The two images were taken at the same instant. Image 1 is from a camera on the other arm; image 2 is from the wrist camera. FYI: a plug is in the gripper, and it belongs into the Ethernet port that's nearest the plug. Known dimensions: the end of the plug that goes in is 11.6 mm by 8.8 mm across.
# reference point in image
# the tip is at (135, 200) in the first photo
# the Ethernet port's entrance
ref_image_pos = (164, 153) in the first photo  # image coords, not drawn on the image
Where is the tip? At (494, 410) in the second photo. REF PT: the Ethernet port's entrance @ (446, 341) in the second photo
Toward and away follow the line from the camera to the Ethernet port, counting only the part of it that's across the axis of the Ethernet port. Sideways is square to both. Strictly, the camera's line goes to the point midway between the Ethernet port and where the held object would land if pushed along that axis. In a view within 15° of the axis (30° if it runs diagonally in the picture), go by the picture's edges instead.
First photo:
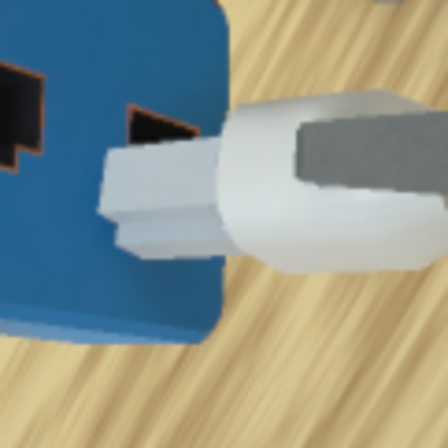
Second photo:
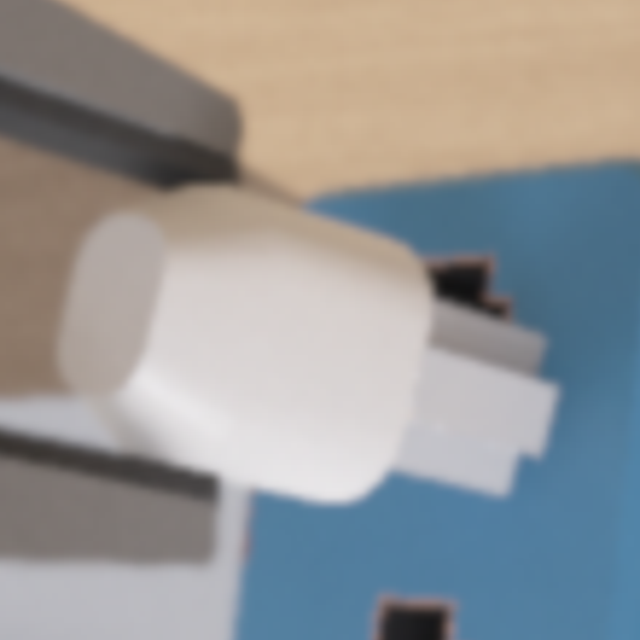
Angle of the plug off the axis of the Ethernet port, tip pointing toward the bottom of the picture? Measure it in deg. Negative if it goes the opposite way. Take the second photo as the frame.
0
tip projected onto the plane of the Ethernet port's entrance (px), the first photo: (131, 200)
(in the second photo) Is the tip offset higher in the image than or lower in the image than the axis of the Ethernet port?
lower
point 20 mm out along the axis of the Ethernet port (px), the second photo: (248, 282)
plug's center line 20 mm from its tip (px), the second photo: (294, 353)
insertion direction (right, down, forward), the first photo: [-0.75, -0.04, 0.66]
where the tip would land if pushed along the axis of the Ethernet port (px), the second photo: (499, 411)
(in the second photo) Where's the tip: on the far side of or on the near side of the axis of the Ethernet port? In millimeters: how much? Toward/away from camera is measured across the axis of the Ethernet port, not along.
7.0 mm to the near side
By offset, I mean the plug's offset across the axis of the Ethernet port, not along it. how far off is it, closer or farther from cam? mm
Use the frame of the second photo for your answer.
closer, 7.0 mm
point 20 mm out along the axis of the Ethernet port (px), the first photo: (333, 135)
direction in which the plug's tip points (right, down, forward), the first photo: [-0.75, -0.04, 0.66]
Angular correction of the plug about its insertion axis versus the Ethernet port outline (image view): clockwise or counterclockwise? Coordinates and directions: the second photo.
counterclockwise
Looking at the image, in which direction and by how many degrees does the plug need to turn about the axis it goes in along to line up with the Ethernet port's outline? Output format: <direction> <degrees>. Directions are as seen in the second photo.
counterclockwise 10
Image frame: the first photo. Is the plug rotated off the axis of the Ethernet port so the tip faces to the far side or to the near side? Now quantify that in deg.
0°
